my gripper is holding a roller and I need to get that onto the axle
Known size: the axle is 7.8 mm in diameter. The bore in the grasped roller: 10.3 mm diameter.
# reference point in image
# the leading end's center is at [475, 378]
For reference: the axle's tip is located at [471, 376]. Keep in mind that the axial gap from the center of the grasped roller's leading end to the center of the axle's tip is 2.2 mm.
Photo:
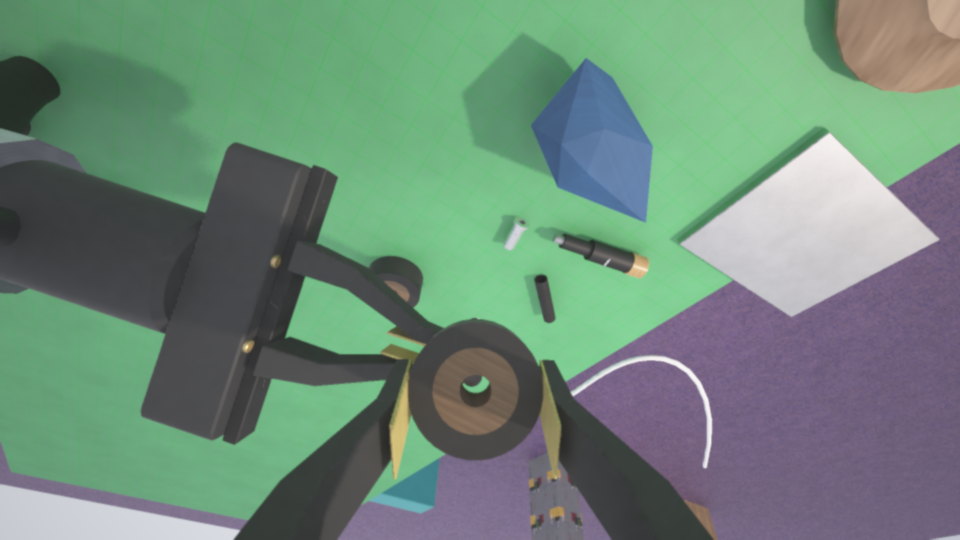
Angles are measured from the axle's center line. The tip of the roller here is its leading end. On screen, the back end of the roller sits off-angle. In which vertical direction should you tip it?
Down
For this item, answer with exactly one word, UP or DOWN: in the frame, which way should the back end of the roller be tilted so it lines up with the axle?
DOWN
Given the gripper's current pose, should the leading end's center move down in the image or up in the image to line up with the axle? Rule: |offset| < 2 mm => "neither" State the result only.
neither
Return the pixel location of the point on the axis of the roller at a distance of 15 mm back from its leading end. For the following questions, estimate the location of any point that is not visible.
[475, 387]
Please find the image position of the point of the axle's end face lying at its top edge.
[471, 365]
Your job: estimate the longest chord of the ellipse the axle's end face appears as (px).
21 px
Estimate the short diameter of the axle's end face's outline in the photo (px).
21 px
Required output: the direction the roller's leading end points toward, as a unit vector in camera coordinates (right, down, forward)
[-0.01, 0.05, 1.00]
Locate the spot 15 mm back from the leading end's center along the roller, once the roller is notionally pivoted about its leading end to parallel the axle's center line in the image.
[475, 390]
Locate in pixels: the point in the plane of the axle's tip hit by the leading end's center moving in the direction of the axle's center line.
[475, 376]
